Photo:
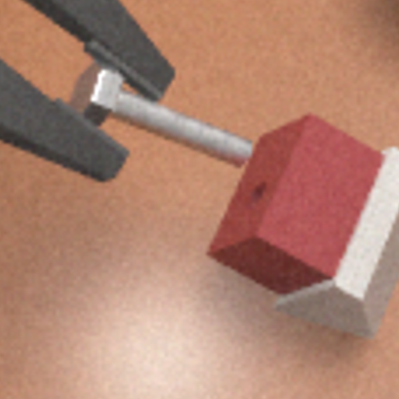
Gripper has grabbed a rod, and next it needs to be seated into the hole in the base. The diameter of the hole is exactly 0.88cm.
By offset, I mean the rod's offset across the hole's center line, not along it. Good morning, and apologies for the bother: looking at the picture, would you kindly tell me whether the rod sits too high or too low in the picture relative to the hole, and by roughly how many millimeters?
Too high, by 7.9 mm

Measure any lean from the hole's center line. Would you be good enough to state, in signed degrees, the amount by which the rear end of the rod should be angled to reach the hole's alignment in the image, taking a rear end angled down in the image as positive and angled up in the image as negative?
-7°

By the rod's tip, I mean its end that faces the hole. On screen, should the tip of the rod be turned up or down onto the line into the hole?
down

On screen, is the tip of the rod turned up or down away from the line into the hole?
up

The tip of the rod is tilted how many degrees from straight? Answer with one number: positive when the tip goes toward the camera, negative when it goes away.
-9°

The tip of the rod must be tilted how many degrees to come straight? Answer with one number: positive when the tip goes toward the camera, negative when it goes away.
+9°

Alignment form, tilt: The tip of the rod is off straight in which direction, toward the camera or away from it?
The tip is off straight by 9° away from the camera.
